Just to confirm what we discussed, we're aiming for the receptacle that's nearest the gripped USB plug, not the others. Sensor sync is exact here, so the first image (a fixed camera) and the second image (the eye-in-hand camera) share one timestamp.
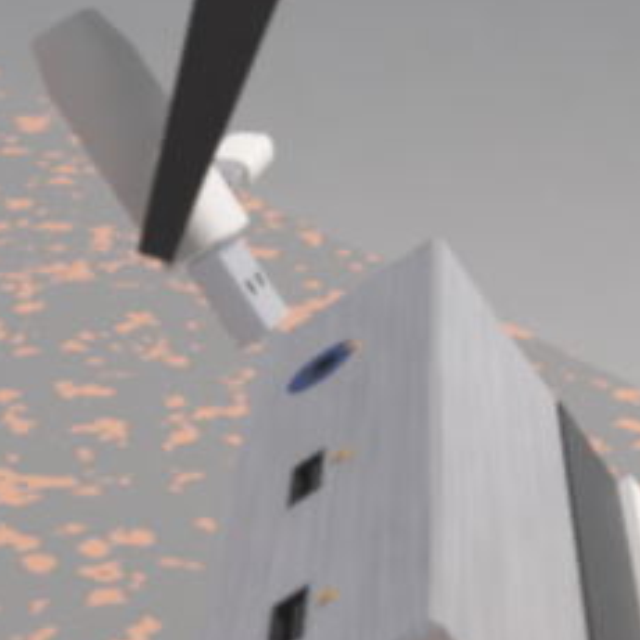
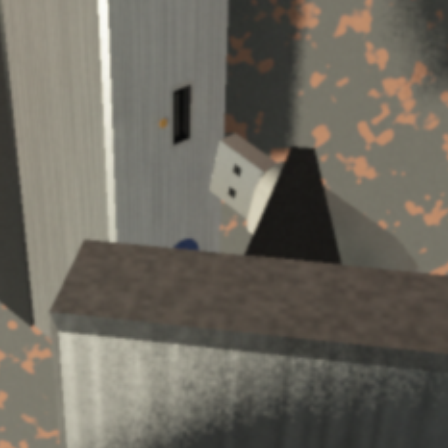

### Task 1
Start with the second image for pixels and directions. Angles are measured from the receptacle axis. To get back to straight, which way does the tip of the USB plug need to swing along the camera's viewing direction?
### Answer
Away from the camera
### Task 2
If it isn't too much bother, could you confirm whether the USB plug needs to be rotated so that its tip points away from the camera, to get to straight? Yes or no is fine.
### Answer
Yes
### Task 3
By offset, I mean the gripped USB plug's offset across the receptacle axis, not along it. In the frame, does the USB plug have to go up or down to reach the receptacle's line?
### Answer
It has to go up in the frame.
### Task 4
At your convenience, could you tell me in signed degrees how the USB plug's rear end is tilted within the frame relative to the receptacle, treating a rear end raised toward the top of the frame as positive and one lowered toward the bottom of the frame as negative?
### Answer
-9°
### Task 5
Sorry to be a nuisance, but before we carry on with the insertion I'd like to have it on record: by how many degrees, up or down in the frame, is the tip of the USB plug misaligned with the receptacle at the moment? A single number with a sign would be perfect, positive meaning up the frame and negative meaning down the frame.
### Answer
+9°
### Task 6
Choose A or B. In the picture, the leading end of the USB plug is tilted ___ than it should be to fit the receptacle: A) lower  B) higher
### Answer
B
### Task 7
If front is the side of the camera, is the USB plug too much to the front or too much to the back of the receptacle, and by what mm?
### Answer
Too much to the front, 4.8 mm.
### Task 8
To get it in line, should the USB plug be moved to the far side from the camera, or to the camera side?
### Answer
To the far side from the camera, 4.8 mm.
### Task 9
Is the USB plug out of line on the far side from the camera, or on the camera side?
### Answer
On the camera side, 4.8 mm.
